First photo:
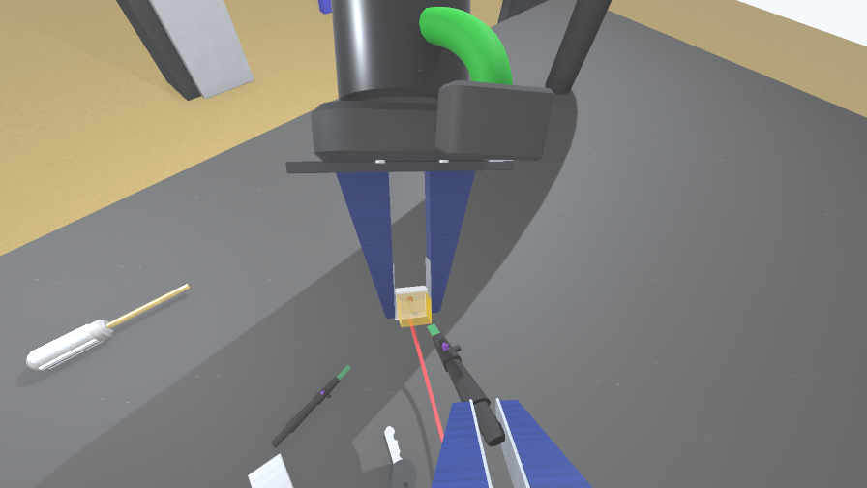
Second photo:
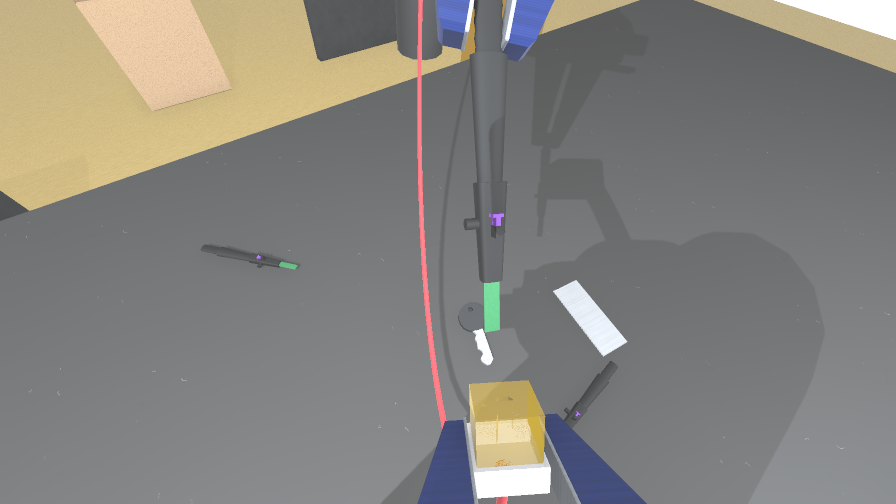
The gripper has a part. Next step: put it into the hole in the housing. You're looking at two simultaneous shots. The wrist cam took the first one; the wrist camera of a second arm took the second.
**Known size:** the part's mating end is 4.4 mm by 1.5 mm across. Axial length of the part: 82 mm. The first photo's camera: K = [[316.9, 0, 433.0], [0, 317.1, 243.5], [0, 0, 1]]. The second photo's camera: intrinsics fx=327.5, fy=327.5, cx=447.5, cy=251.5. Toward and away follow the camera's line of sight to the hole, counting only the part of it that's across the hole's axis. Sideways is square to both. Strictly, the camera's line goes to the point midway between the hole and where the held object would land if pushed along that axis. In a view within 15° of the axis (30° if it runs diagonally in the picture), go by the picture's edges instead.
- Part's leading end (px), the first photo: x=430, y=326
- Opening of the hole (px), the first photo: x=416, y=313
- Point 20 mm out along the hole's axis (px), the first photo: x=423, y=326
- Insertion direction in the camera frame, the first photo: [-0.24, -0.15, 0.96]
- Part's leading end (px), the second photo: x=491, y=330
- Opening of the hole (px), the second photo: x=504, y=398
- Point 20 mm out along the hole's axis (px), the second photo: x=504, y=335
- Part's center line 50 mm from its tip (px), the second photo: x=489, y=135
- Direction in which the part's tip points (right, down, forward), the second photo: [0.04, 0.97, 0.23]
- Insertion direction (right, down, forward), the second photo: [0.04, 0.97, 0.23]
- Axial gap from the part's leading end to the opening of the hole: 22 mm
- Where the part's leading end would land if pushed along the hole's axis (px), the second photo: x=491, y=400
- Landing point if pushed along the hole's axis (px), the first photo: x=422, y=311
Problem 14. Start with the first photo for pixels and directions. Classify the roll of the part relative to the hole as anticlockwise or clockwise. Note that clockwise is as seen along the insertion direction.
Anticlockwise
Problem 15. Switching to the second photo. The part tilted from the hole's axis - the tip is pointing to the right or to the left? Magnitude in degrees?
0°
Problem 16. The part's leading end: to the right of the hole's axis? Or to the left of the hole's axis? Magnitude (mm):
Left, 3 mm
